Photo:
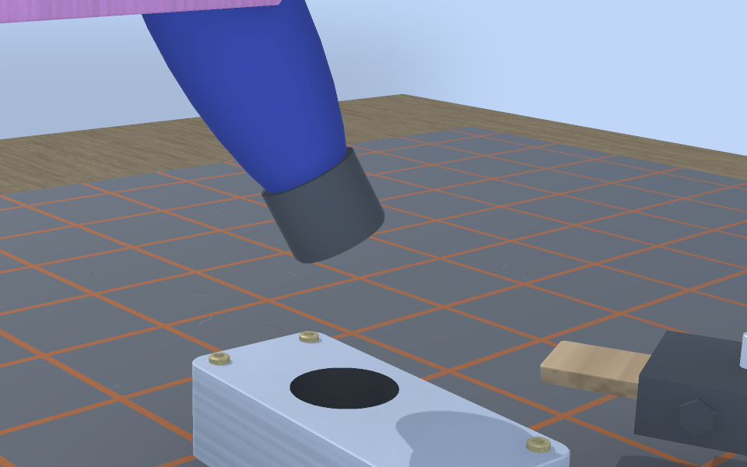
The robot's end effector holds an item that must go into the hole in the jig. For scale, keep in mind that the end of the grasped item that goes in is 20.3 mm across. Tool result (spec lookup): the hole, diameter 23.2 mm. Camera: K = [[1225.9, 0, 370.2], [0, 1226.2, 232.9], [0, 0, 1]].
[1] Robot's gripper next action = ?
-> Swing the item's back end 27° right and 2° to the far side, pivoting on its tip. Move the item 1.3 mm right and 3.1 mm to the far side. Then slide it straight in.
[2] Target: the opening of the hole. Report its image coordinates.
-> (344, 387)
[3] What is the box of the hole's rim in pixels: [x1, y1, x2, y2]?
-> [289, 367, 399, 409]
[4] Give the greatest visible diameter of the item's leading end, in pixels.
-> 95 px
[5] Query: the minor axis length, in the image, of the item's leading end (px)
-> 25 px
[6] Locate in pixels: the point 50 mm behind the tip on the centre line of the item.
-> (226, 13)
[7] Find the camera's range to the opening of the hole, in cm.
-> 26.1 cm
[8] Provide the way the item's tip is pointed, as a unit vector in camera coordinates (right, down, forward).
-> [0.43, 0.86, 0.27]
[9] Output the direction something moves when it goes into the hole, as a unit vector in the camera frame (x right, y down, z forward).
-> [-0.03, 0.97, 0.26]
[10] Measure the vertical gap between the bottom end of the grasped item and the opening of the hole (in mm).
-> 33.4 mm
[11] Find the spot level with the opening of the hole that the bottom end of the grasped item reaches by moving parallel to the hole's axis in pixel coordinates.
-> (337, 392)
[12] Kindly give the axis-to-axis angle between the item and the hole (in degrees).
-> 27°
